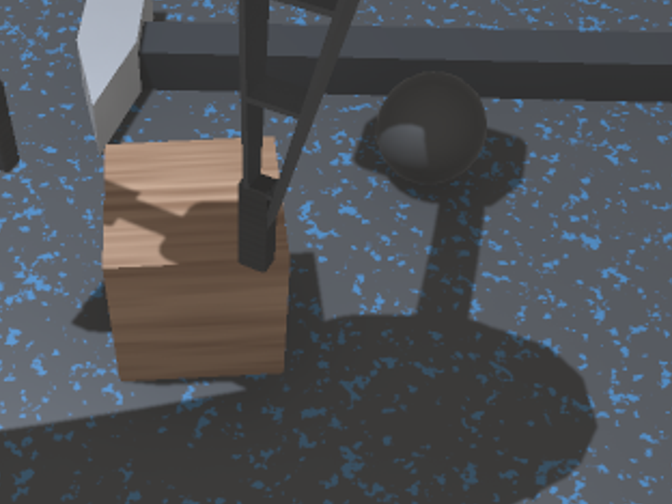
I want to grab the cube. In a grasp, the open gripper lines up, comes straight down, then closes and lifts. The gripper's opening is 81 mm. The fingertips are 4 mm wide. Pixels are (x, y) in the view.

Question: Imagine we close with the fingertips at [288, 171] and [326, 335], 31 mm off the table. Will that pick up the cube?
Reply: No
